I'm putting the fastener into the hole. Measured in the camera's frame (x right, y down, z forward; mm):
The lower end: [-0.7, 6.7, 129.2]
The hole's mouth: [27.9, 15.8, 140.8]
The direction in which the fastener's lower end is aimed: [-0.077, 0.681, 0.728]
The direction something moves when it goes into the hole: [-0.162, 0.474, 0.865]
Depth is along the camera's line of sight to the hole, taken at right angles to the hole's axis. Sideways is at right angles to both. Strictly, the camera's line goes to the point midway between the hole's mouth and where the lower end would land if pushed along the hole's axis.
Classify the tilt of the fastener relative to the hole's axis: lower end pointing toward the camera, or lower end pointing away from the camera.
toward

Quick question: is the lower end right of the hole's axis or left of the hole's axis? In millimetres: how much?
left, 27.3 mm

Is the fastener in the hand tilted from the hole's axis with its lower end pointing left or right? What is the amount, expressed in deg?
right, 11°
